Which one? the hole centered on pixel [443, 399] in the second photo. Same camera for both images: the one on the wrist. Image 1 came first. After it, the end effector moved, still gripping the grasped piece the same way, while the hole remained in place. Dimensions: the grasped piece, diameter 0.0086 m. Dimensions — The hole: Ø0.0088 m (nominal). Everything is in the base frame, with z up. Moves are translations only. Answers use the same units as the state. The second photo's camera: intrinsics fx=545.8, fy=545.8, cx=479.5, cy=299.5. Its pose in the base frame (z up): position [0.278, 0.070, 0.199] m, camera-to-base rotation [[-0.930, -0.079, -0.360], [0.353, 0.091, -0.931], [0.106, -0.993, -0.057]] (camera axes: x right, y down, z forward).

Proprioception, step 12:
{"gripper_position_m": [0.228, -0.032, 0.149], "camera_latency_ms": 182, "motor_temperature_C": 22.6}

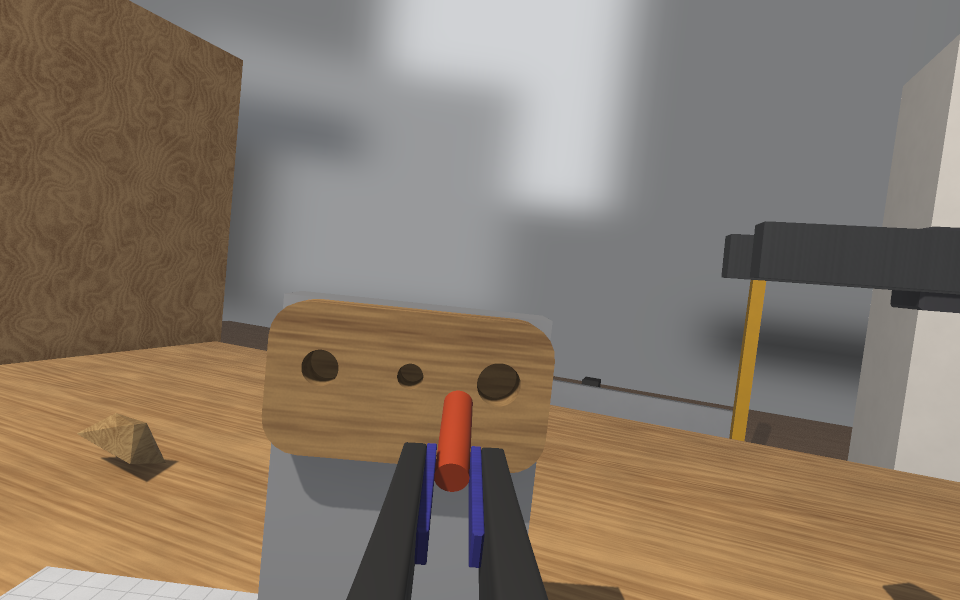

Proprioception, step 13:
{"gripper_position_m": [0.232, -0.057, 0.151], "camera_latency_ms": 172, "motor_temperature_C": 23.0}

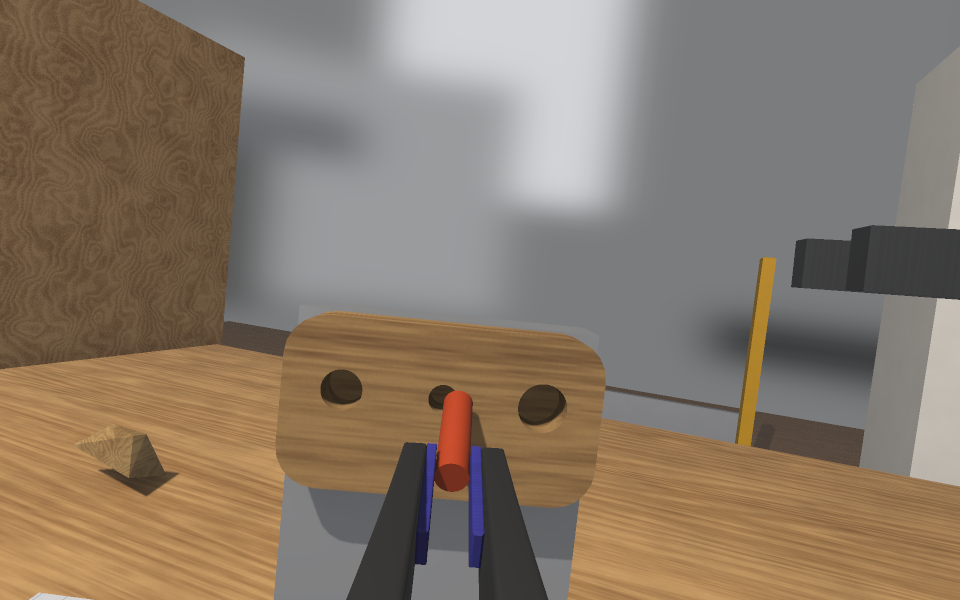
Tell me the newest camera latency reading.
172 ms

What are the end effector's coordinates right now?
[0.232, -0.057, 0.151]

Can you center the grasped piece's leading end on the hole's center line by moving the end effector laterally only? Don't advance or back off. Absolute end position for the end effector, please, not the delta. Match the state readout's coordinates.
[0.236, -0.058, 0.151]
